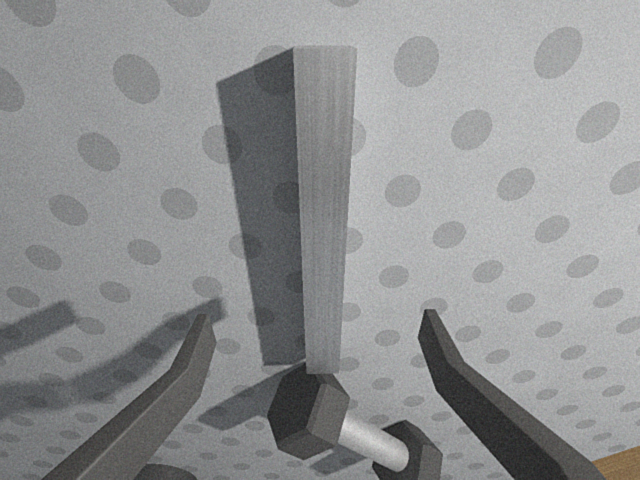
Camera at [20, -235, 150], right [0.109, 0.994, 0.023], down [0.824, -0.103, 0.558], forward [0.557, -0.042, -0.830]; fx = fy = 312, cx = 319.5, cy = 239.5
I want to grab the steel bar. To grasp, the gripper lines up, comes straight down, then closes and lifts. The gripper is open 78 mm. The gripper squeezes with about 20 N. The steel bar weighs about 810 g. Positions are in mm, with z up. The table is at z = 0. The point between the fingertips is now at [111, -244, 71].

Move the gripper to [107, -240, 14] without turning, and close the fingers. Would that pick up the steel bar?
Yes.

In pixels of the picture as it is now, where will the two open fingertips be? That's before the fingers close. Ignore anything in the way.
[247, 234] and [397, 231]
